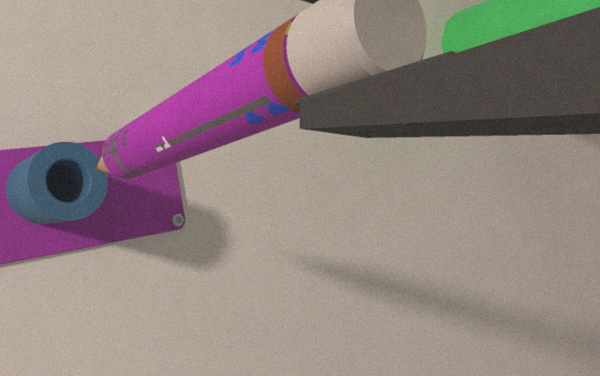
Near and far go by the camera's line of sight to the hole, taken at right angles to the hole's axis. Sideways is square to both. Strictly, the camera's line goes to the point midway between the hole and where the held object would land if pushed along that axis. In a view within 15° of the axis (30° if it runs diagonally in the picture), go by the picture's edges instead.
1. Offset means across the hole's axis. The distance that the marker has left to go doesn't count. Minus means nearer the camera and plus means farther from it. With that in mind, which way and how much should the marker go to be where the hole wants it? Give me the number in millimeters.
-3.6 mm

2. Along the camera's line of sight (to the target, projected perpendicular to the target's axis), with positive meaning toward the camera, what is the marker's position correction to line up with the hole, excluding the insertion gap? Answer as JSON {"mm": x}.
{"mm": 3.6}

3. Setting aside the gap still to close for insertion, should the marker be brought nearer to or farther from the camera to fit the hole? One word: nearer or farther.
nearer

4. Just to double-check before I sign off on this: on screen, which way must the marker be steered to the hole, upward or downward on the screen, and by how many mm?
Downward, 0.8 mm

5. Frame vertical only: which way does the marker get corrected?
Toward the bottom

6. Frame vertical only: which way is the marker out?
Toward the top

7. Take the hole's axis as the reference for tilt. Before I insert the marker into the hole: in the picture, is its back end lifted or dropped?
Lifted

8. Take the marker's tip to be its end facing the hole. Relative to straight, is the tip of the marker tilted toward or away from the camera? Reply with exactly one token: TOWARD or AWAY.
AWAY

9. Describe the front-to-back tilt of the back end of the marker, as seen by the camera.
Leaning toward the camera

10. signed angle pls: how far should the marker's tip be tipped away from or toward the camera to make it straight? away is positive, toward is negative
-2°
